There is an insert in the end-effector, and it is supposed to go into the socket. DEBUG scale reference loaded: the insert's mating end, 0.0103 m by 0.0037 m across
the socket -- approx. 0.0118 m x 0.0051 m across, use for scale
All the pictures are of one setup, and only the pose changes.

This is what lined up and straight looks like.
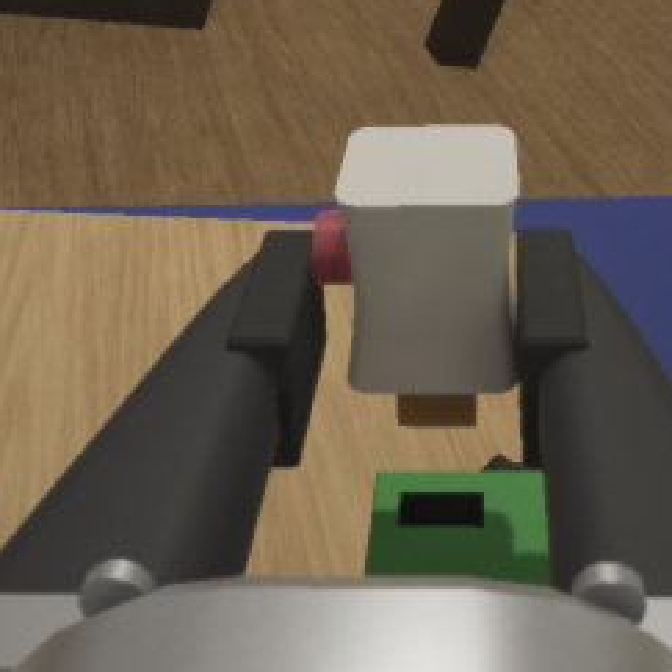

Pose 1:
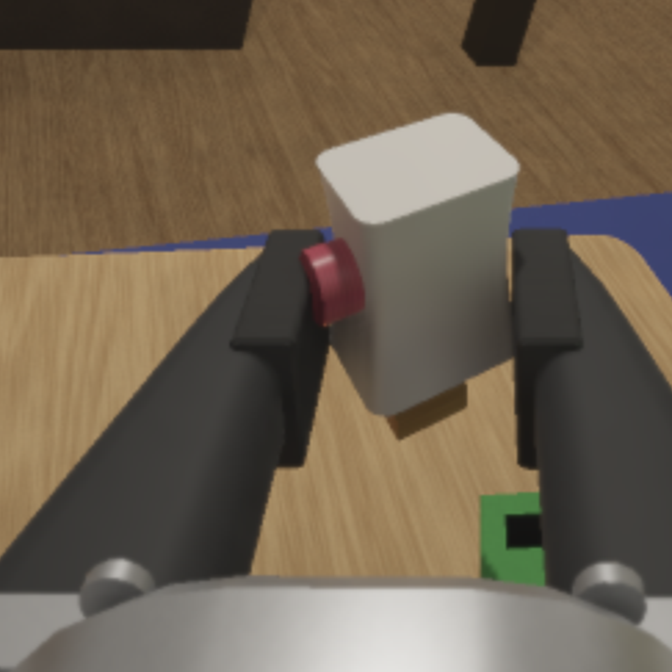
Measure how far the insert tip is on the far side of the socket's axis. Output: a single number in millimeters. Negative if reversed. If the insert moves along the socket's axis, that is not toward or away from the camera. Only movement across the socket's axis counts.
-1
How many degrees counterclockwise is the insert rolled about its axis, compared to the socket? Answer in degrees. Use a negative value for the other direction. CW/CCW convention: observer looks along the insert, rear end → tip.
31

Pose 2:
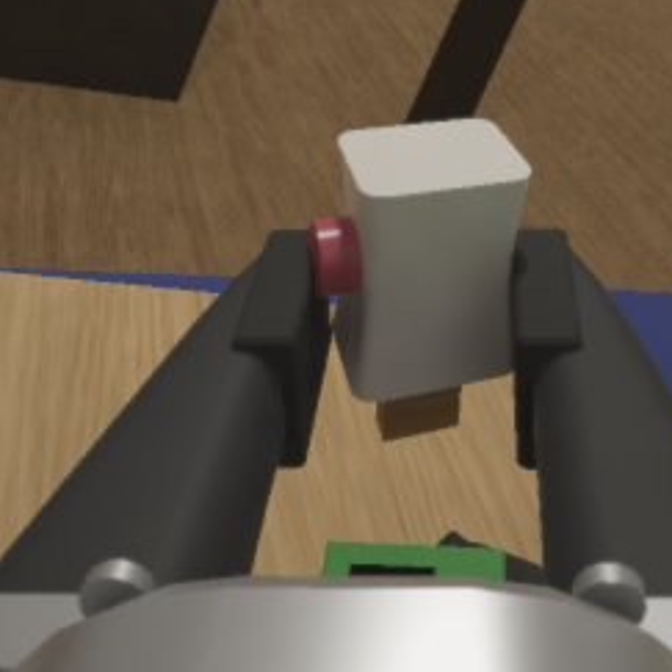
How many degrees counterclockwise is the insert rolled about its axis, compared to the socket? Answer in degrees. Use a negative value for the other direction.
21

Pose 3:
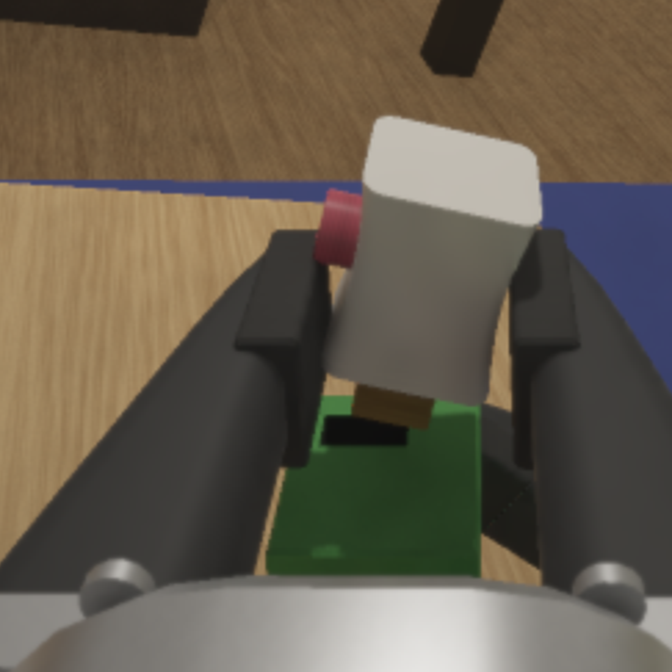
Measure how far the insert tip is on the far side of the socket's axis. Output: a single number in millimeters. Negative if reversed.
-2
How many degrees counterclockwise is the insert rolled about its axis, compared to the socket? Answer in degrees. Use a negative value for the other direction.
0

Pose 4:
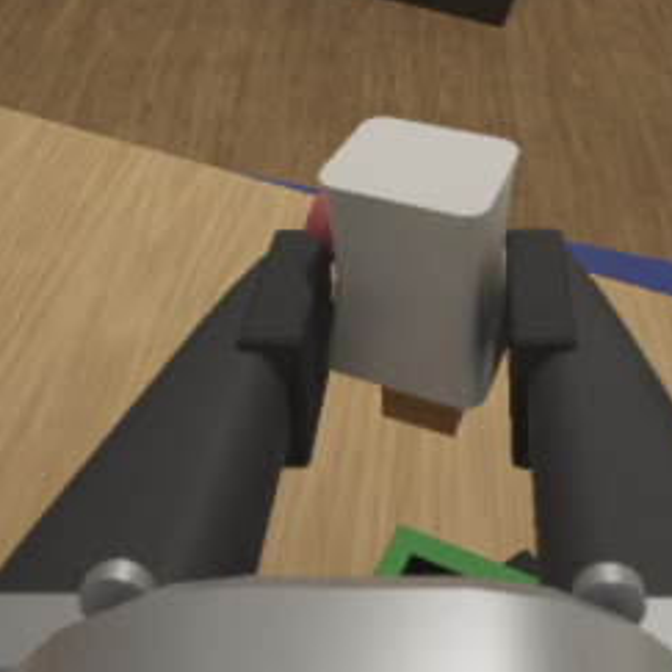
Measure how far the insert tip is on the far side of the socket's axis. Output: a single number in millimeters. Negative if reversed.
1
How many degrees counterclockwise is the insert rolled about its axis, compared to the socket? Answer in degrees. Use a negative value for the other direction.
4

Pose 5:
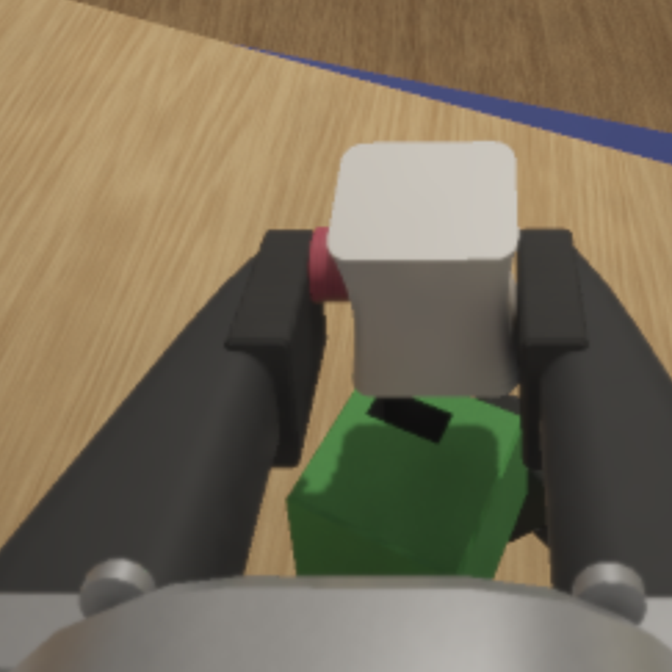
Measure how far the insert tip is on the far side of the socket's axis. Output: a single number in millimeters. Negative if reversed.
-3
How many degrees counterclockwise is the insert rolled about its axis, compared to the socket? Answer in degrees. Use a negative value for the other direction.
23

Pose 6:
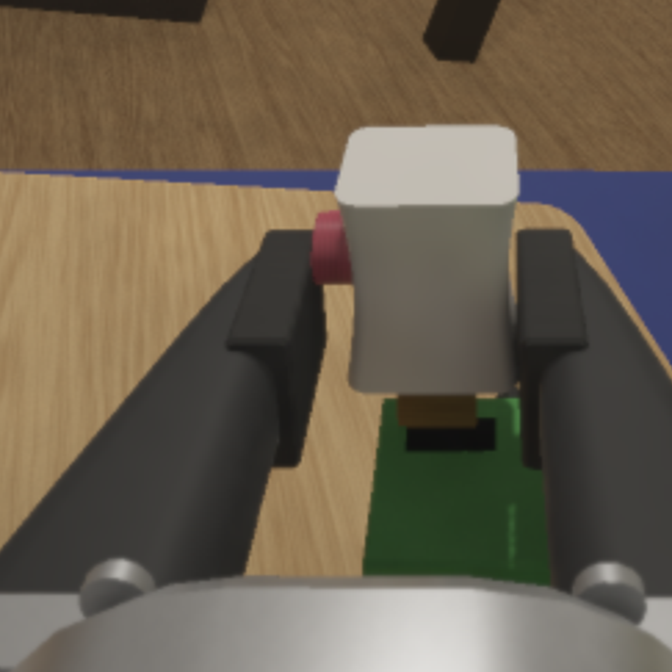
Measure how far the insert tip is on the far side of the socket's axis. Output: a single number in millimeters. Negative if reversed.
2
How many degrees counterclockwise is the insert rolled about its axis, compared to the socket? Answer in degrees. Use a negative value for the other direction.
0

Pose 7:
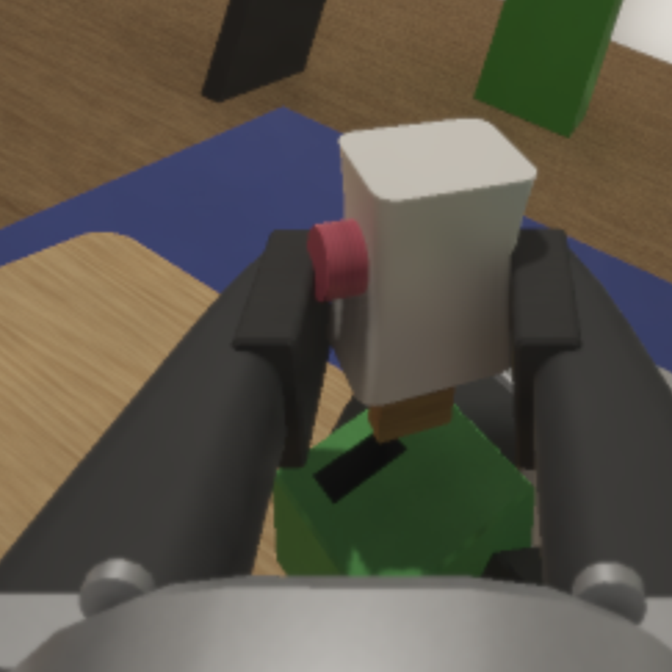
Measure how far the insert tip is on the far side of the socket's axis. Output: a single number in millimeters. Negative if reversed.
1
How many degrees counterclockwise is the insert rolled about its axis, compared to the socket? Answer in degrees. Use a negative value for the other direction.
-16
